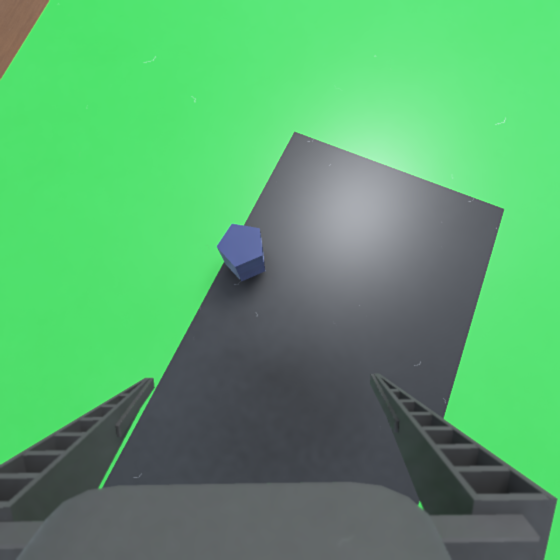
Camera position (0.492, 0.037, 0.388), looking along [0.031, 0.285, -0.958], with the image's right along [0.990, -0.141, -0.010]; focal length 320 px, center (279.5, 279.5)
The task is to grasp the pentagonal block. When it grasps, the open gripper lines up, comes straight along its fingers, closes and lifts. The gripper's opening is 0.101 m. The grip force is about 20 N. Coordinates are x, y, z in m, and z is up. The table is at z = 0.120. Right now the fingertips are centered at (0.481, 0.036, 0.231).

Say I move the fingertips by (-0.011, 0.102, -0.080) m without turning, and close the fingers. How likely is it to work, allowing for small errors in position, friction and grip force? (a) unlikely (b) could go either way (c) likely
c

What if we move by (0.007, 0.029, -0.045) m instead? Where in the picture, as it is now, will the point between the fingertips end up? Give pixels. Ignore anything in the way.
(272, 330)

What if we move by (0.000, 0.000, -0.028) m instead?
(265, 379)

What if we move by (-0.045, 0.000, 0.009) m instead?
(159, 396)
